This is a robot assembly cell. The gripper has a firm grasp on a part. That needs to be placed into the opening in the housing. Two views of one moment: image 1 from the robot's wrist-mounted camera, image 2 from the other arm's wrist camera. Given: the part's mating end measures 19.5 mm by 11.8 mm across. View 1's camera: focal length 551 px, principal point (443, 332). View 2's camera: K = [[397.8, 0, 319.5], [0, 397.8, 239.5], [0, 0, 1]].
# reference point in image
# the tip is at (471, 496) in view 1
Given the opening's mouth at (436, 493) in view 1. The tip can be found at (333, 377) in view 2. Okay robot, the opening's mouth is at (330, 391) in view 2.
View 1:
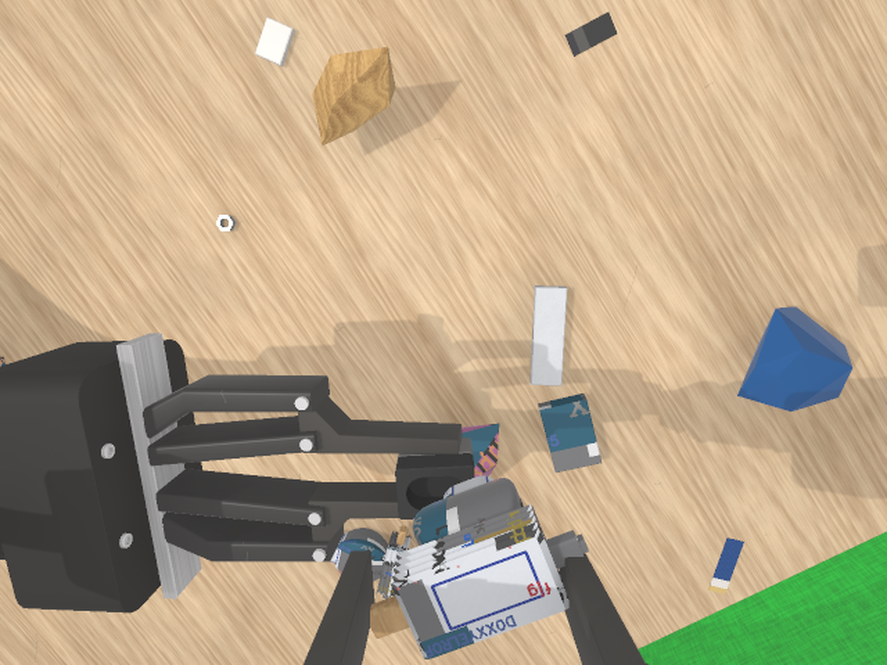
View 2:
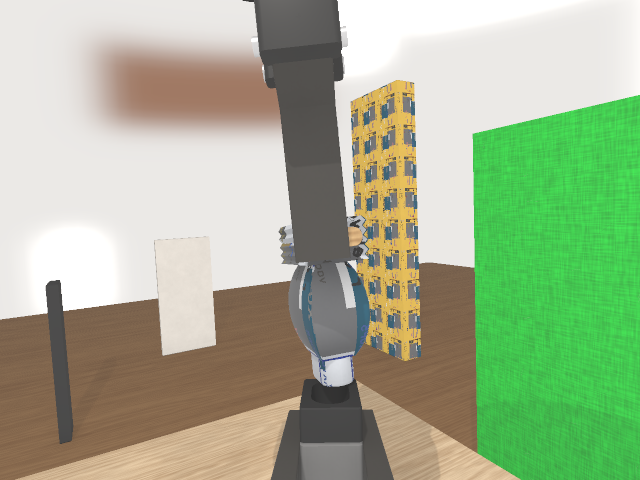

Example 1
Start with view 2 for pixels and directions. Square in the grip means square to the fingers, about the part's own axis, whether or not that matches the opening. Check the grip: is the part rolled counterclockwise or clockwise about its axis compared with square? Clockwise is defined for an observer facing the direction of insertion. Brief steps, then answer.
Across its tip, its midline runs from (318, 380) to (348, 374)
Square in the fingers, that would run from (317, 378) to (349, 375)
So it's rolled about 19° counterclockwise
Answer: Counterclockwise

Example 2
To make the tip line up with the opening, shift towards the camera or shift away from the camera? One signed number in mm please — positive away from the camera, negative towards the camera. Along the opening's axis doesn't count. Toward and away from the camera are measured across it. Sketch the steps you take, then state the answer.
View 2: tip at (333, 377), opening at (330, 391)
View 1: tip at (471, 496), opening at (436, 493)
Let g be the gap along the axis, d the offset away from view 2's camera, and s the offset to the right in view 2
s ≈ 1.1 mm
In view 2 it looks 4.7 mm out along the axis: 0.94 g + 0.34 d = 4.7
In view 1 it looks 11.7 mm across the axis (right is positive): 1.0 d + 0.07 s = 11.7
Solving: g = 0.8 mm, d = 11.6 mm
Answer: -11.6

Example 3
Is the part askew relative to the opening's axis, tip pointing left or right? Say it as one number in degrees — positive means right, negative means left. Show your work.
Tip at (333, 377)
30 mm back along its center line: (324, 292)
If it were straight, that would be at (331, 291)
The difference has a component of 7.0 px left
At about 2.84 px/mm, that's 7.0 / 2.84 = 2.5 mm
Its rear end leans asin(2.5 / 30) = 5° that way, so its tip points right
Answer: +5

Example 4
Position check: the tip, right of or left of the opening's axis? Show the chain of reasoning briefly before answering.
Tip at (333, 377), opening at (330, 391)
Gap along the axis ≈ 0.7 mm
Pushed straight in, it lands at (333, 379)
Its miss has a component of 3.4 px right
Scale that way ≈ 2.97 px/mm
Offset = 3.4 / 2.97 = 1.1 mm
Answer: Right

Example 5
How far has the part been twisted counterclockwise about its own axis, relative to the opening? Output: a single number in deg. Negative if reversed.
+19

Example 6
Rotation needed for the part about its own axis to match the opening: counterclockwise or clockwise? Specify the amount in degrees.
19° clockwise
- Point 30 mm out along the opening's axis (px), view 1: (434, 548)
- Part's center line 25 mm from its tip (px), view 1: (475, 534)
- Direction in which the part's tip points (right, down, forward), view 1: [0.01, -0.14, 0.99]
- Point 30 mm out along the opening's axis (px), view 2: (328, 298)
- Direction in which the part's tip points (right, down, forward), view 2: [0.10, 0.99, -0.01]
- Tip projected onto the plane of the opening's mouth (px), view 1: (471, 495)

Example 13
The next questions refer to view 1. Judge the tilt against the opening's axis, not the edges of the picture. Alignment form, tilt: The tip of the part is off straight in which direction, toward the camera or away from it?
The tip is off straight by 5° away from the camera.

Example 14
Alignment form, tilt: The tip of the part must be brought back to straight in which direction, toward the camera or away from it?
The tip must be brought back 5° toward the camera.
